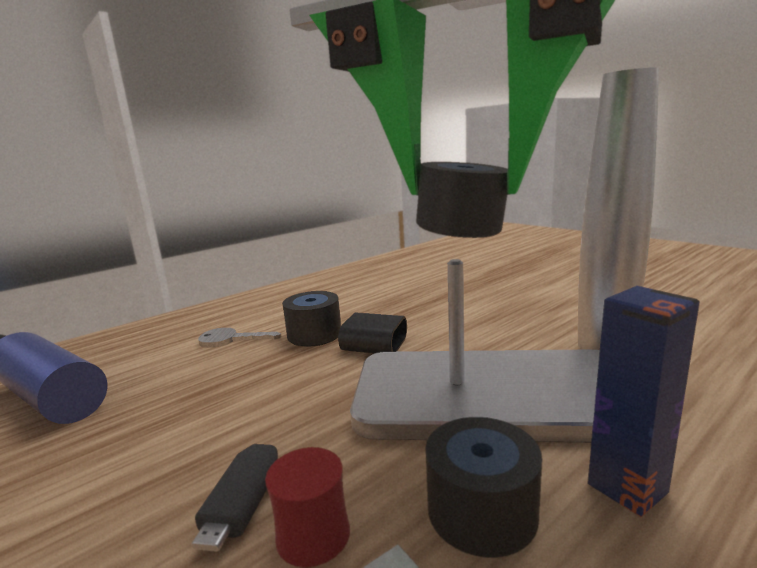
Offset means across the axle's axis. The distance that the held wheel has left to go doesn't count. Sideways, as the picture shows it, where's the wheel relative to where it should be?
Too far right

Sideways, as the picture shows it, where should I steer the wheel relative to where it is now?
Further left

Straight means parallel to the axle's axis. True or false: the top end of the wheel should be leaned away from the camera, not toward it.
True

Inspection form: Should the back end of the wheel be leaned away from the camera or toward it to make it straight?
The back end should be leaned 2° away from the camera.

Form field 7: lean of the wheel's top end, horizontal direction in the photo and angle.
Right, 7°

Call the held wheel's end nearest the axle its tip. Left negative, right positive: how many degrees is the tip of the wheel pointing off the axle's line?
-7°

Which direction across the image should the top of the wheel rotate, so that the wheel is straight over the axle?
Left
